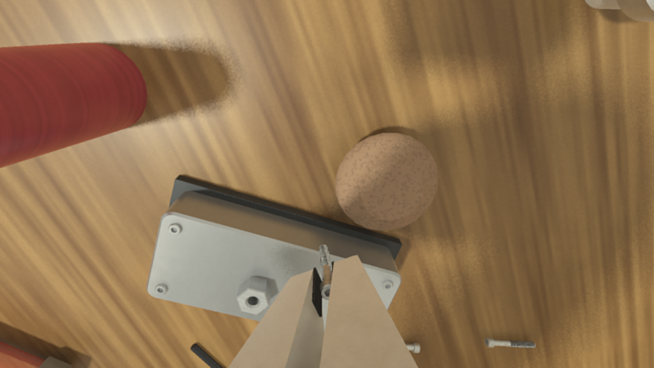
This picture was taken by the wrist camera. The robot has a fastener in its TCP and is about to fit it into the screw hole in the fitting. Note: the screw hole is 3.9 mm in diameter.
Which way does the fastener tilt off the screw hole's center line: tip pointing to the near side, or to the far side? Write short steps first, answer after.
Tip at (323, 248)
20 mm back along its center line: (327, 281)
If it were straight, that would be at (327, 287)
The difference has a component of 5.8 px to the near side
At about 3.07 px/mm, that's 5.8 / 3.07 = 1.9 mm
Its rear end leans asin(1.9 / 20) = 5° that way, so its tip points to the far side
Final answer: Far side
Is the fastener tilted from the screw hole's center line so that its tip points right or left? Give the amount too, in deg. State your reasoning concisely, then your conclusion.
Tip at (323, 248)
20 mm back along its center line: (327, 281)
If it were straight, that would be at (327, 287)
The difference has a component of 0.2 px left
At about 3.64 px/mm, that's 0.2 / 3.64 = 0.1 mm
Its rear end leans asin(0.1 / 20) = 0° that way
Final answer: 0°
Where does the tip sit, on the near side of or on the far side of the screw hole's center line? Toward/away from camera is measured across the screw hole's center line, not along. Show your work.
Tip at (323, 248), screw hole at (252, 302)
Gap along the axis ≈ 2.1 mm
Pushed straight in, it lands at (323, 245)
Its miss has a component of 60.5 px to the near side
Scale that way ≈ 2.46 px/mm
Offset = 60.5 / 2.46 = 24.6 mm
Final answer: Near side
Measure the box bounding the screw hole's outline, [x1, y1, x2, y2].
[247, 297, 258, 306]
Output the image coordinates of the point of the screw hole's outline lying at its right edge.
(258, 302)
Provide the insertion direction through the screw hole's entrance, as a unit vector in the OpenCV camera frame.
[-0.06, -0.36, 0.93]
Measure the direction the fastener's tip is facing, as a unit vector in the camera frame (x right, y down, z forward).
[-0.07, -0.27, 0.96]
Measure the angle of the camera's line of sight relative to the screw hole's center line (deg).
40°
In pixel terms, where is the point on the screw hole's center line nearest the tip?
(251, 306)
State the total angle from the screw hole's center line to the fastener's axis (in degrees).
5°
